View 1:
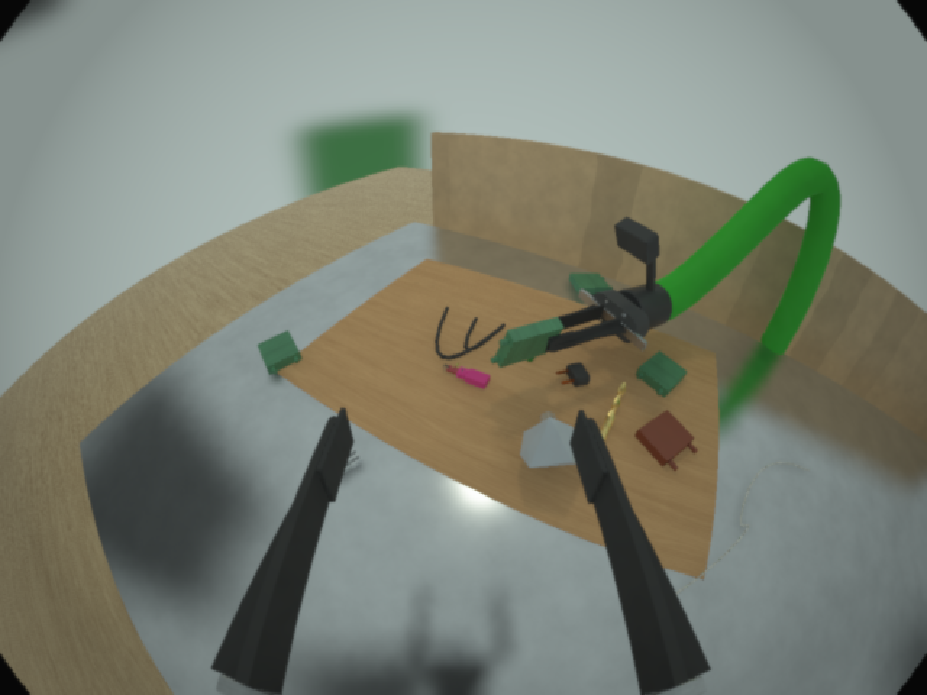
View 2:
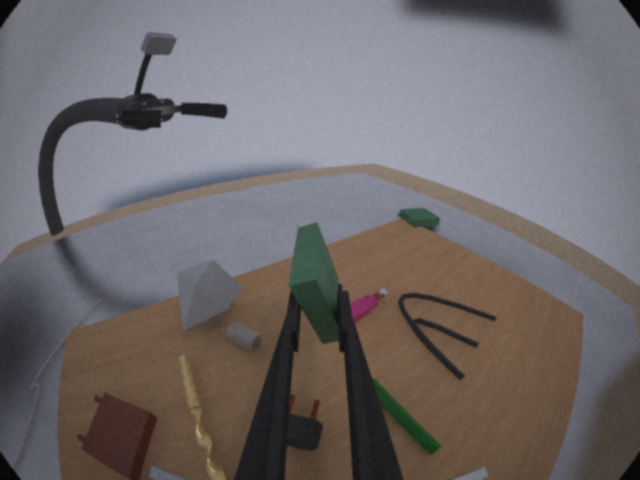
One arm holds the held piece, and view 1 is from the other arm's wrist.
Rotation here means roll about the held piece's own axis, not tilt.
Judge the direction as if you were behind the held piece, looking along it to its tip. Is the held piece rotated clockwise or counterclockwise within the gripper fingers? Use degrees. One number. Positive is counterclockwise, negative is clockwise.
20

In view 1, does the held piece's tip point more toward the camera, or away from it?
toward

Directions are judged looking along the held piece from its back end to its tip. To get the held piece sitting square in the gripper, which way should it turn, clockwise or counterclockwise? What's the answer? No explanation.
clockwise
